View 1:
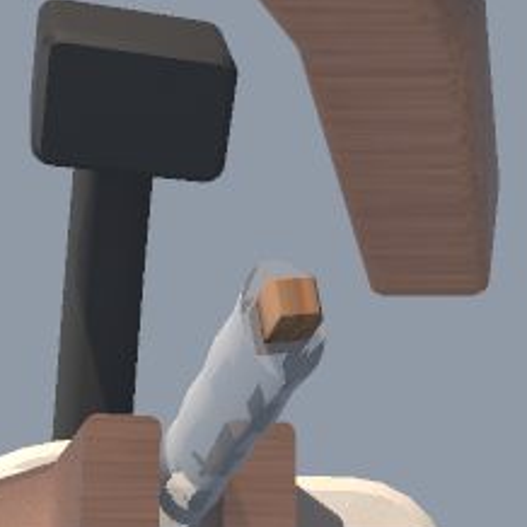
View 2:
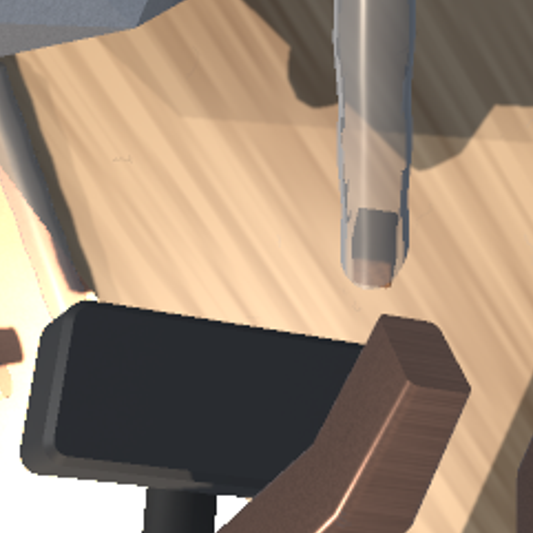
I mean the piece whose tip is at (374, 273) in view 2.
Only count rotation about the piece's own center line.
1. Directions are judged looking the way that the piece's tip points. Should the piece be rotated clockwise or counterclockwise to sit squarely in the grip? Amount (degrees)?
counterclockwise, 10.0°

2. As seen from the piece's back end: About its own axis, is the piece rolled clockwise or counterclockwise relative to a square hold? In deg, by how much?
clockwise, 10.0°
